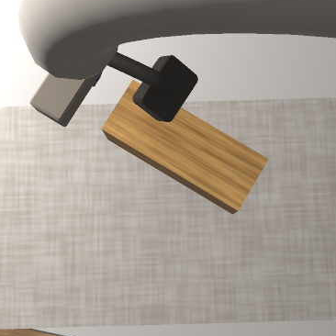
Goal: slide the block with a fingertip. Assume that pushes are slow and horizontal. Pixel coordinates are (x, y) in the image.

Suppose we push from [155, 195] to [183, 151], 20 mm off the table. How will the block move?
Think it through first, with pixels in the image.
In the image, it goes mostly up.
The center of mass is at [184, 148].
The push's line passes through the center of mass.
Pushing up, through the center of mass, slides it with almost no turn.
Answer: It slides along with almost no turn.
